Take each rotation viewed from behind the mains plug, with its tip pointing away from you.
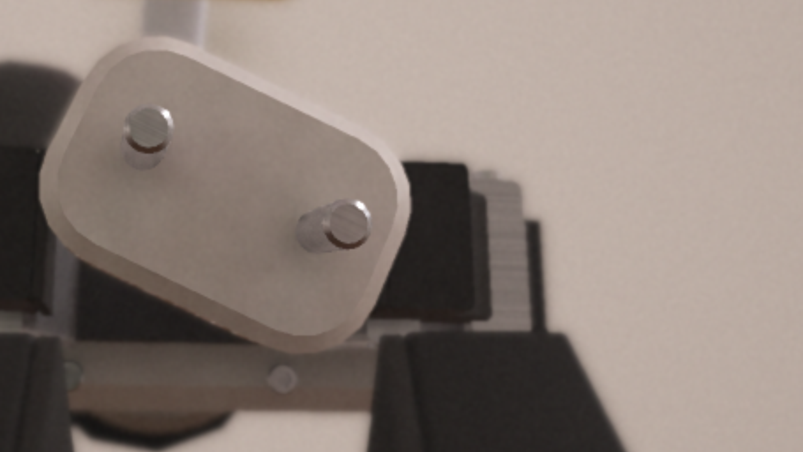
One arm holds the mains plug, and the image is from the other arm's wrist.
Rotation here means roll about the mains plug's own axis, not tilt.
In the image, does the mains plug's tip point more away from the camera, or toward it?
Toward

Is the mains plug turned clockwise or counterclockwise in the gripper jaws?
Counterclockwise
